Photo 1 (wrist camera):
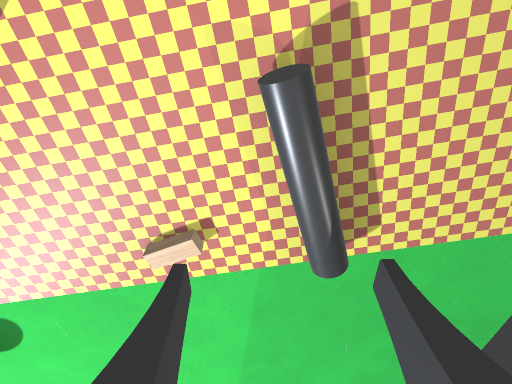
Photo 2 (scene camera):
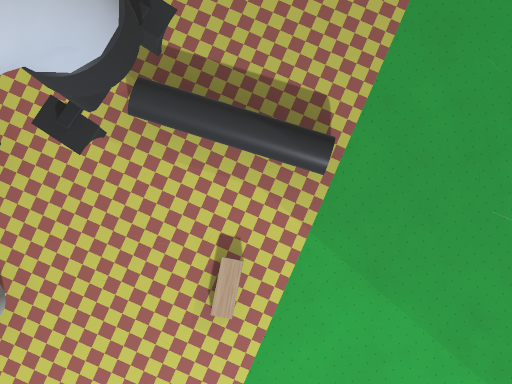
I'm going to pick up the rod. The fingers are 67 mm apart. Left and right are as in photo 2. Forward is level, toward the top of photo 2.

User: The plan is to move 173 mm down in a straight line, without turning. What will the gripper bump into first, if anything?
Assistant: The rod
